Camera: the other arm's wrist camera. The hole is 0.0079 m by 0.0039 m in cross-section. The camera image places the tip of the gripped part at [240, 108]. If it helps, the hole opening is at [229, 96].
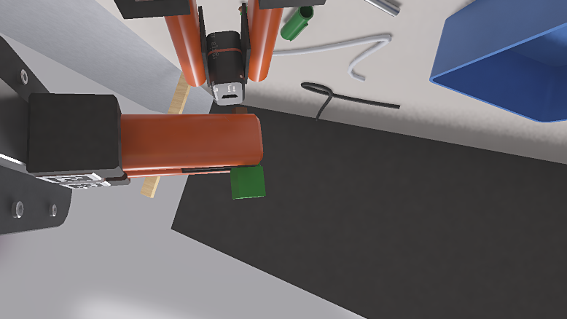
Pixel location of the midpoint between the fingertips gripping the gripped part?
[250, 144]

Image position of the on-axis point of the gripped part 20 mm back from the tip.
[244, 150]

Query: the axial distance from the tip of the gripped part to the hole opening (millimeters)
9.7 mm

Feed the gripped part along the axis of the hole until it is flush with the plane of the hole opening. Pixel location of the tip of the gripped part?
[238, 88]

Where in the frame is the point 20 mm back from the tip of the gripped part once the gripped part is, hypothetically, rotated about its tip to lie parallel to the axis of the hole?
[244, 150]

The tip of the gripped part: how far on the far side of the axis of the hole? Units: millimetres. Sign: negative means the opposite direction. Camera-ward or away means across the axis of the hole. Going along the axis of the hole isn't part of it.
-7.9

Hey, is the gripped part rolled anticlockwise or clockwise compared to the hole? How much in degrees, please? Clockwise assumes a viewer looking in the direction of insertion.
Hard to tell from this view: probably between 28° clockwise and 1° anticlockwise. I'd look again from closer, or from another side.

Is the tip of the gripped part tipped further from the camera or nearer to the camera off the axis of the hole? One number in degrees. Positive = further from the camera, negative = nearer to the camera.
-1
